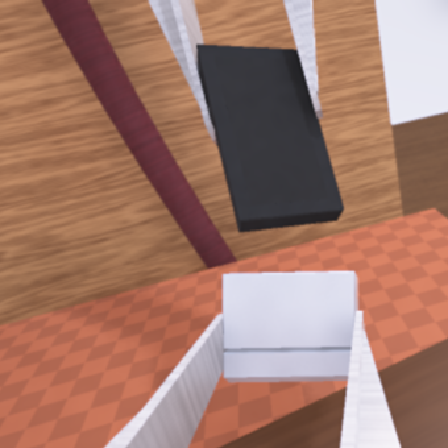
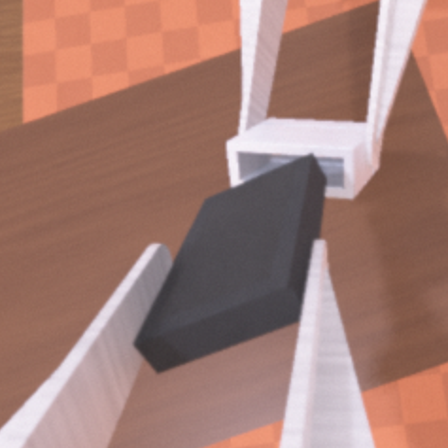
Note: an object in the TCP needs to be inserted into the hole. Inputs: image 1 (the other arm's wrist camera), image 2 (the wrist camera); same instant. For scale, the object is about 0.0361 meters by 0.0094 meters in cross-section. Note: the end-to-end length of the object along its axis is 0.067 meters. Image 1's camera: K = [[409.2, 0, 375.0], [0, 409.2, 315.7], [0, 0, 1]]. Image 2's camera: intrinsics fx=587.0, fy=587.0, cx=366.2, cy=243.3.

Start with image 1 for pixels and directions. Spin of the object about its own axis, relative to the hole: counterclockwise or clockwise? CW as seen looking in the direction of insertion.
Counterclockwise
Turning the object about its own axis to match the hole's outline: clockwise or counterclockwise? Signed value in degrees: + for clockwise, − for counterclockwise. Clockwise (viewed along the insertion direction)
23
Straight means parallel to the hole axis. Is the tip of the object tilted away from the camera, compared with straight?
No
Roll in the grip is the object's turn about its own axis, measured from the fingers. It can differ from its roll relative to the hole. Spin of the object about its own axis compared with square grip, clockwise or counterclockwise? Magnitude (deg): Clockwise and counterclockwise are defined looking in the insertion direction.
Counterclockwise, 23°
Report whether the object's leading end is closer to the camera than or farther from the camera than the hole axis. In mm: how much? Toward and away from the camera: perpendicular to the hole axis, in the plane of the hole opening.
Closer, 0.2 mm
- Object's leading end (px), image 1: x=292, y=221
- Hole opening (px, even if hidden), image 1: x=293, y=275
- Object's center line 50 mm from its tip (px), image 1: x=259, y=95
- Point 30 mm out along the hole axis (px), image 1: x=292, y=190
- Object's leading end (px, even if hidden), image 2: x=265, y=188
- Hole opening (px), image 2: x=289, y=170
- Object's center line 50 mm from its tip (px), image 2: x=234, y=284
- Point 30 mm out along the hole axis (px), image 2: x=250, y=201
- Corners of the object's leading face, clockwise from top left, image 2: x=207, y=198, x=312, y=153, x=325, y=177, x=222, y=221
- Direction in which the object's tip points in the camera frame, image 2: [-0.01, -0.51, 0.86]
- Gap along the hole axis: 18.9 mm
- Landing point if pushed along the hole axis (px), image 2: x=289, y=169
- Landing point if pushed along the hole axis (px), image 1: x=293, y=275
